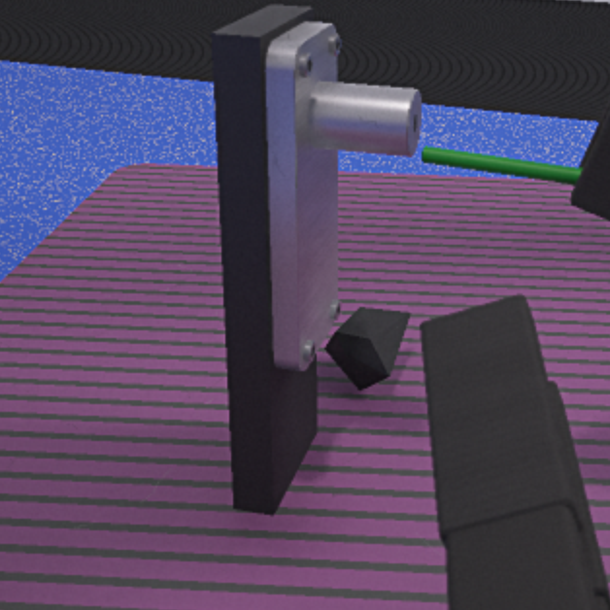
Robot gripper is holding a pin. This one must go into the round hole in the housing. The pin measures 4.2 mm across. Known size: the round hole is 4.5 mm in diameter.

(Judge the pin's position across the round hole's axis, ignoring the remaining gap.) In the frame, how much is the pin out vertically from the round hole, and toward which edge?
7.3 mm, toward the bottom edge
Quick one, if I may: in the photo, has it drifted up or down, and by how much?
Down, 7.3 mm
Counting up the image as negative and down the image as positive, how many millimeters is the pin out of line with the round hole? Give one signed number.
+7.3 mm
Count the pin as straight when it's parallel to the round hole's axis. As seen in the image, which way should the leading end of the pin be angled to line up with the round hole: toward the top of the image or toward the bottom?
bottom
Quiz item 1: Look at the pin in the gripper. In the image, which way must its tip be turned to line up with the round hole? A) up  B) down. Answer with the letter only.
B
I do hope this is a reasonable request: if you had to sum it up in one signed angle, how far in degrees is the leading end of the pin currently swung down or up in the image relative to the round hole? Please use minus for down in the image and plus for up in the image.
+3°
